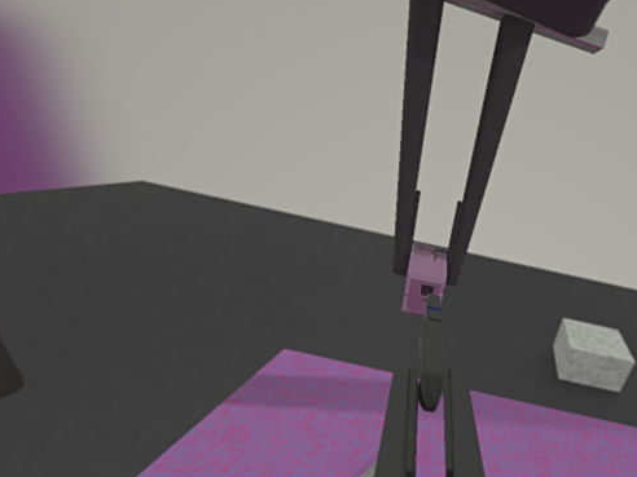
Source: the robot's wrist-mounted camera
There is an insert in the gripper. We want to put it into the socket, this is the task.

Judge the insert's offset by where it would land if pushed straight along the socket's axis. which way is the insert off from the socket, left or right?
right
